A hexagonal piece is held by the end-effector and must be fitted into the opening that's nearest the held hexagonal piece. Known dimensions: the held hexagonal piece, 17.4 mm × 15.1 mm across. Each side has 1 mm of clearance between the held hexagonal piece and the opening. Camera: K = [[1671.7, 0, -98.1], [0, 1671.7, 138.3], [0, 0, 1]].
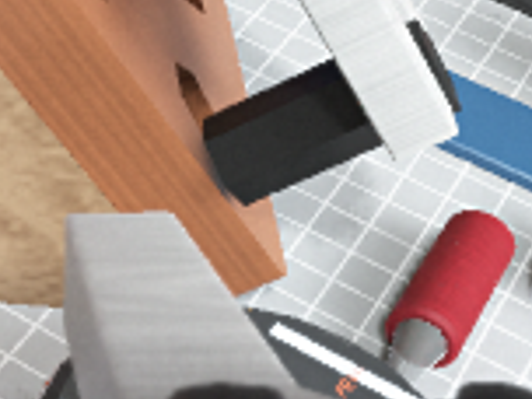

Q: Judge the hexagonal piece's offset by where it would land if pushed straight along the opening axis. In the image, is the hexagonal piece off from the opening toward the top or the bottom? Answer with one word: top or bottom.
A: bottom
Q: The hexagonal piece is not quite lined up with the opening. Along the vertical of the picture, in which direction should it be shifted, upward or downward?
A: Upward
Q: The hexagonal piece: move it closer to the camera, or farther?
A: Farther
